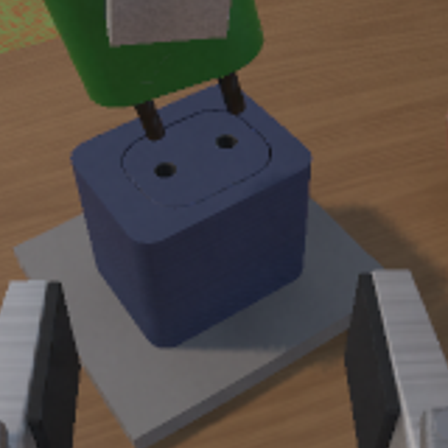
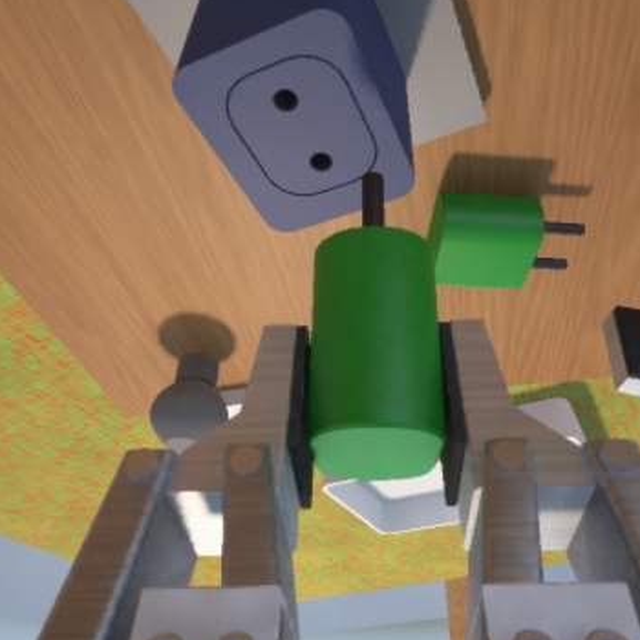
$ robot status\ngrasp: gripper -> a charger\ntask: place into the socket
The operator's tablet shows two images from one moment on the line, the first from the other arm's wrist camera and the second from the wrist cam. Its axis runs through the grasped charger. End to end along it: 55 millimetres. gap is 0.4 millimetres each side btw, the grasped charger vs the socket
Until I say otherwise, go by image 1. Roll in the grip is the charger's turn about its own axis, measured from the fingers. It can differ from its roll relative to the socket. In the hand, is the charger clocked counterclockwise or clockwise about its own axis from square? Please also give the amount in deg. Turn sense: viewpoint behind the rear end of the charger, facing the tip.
1.2 degrees clockwise
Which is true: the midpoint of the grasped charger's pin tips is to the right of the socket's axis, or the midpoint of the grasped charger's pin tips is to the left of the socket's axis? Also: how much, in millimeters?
1 mm right
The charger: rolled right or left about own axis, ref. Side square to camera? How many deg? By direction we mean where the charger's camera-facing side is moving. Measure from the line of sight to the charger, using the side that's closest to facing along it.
2.3 degrees left
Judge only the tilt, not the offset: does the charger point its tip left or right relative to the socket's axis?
right
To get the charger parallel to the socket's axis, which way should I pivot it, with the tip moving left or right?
left
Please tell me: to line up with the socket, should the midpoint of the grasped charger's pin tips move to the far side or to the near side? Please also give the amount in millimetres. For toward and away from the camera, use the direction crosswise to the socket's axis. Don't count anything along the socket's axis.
16 mm to the far side
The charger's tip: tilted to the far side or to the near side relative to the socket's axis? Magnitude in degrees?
1.2 degrees to the far side
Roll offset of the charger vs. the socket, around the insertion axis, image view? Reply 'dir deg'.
cw 21.9
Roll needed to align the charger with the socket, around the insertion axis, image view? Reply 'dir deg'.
ccw 21.9
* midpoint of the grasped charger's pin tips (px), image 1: (196, 122)
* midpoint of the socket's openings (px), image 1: (196, 155)
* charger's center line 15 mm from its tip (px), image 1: (178, 72)
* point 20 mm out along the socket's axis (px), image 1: (191, 95)
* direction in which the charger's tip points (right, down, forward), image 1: [0.27, 0.59, 0.76]
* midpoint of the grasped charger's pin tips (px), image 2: (372, 205)
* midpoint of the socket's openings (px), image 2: (304, 132)
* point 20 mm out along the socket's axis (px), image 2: (299, 186)
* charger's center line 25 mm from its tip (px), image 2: (373, 307)
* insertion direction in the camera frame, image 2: [0.01, -0.78, 0.63]
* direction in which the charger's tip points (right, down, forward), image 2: [0.01, -0.89, 0.45]
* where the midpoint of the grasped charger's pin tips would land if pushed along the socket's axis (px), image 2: (370, 136)
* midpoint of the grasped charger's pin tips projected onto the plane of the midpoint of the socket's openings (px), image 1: (202, 198)
